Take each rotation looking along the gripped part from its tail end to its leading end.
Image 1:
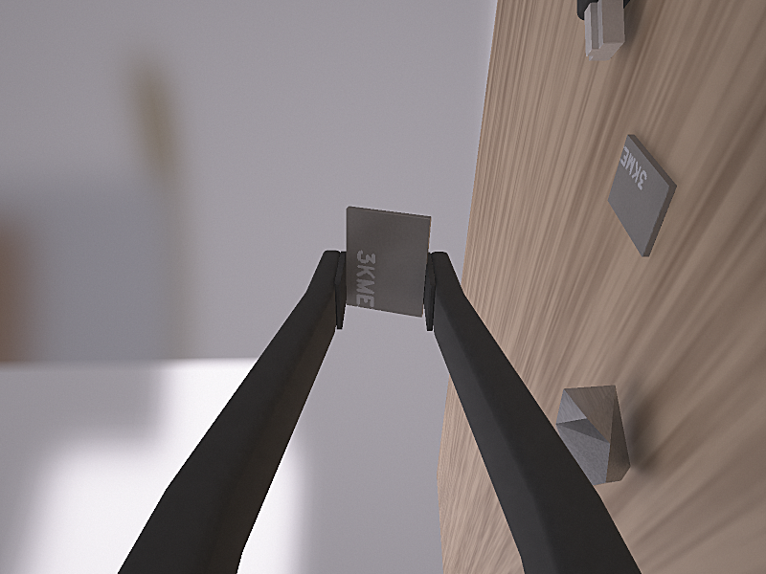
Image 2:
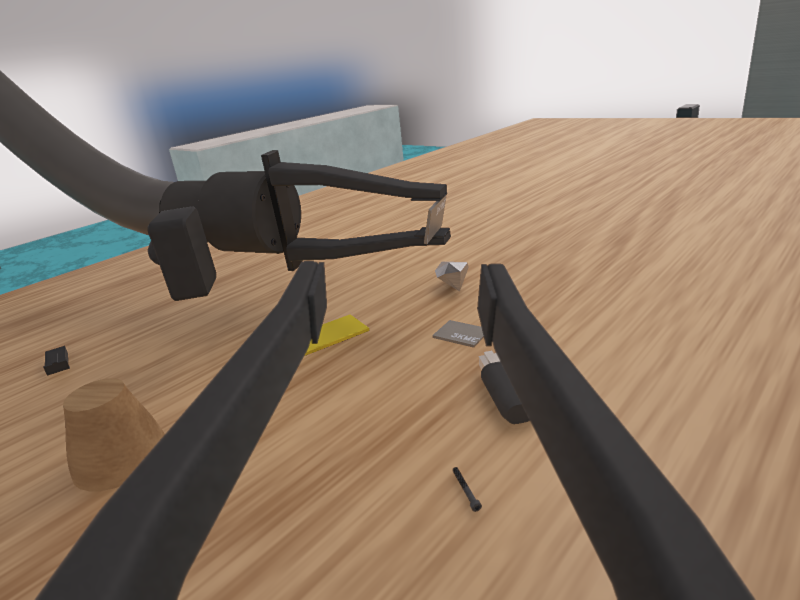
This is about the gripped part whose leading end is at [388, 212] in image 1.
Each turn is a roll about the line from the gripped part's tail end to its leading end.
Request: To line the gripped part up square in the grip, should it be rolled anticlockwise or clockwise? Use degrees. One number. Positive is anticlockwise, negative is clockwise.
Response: -14
